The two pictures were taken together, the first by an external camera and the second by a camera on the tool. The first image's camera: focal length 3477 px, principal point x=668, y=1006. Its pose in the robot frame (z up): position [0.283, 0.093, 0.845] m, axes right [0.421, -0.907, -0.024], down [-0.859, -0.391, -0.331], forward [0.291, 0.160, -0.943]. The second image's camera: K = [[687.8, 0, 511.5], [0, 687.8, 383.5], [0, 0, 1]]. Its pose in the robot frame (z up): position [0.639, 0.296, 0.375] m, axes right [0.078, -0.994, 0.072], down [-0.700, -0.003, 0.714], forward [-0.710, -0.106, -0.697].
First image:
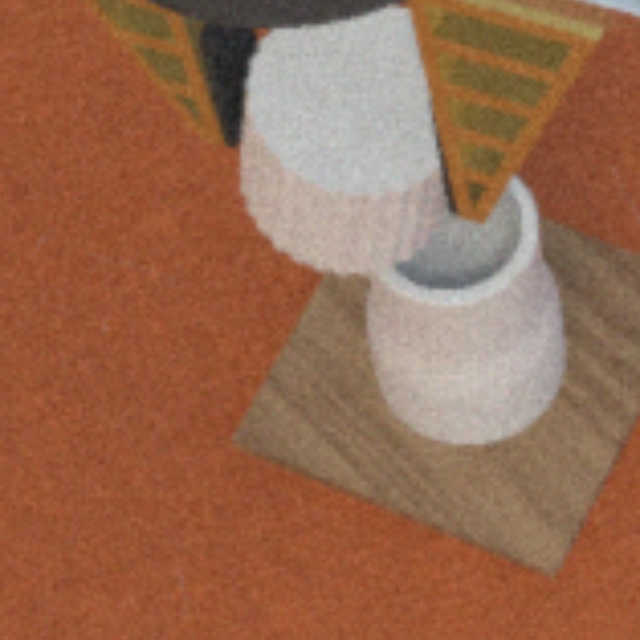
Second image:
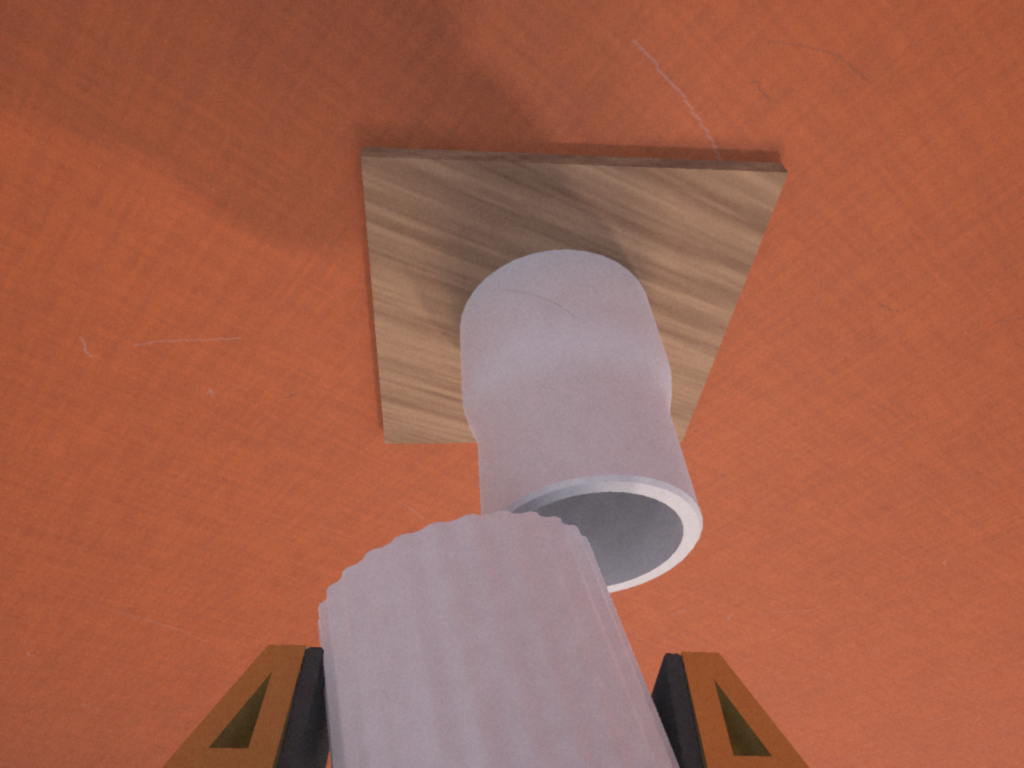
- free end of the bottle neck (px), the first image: x=449, y=226
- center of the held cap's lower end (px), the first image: x=346, y=178
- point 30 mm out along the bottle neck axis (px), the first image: x=434, y=127
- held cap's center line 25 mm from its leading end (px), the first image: x=356, y=106
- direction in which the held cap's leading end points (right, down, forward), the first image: [-0.16, 0.24, 0.96]
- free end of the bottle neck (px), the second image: x=593, y=545
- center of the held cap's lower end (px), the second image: x=460, y=593
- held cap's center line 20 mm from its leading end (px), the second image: x=499, y=753
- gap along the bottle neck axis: 5.7 mm
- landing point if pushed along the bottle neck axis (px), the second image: x=459, y=554
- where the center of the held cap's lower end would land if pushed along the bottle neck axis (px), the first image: x=349, y=196
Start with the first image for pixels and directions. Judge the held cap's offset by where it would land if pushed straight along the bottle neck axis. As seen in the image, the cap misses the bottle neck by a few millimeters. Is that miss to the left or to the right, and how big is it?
To the left, 16.0 mm
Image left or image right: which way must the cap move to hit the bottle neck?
Image right
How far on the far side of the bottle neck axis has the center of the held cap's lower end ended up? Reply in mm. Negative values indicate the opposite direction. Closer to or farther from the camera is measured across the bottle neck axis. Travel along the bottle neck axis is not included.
+9.2
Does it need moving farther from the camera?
No.
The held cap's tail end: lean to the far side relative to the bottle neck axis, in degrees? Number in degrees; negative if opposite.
-7
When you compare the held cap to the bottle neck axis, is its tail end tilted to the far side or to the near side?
near side
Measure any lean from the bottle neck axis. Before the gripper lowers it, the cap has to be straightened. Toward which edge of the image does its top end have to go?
Left
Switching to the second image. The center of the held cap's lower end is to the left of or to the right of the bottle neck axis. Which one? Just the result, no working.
left
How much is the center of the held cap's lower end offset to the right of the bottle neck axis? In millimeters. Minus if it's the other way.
-18.5
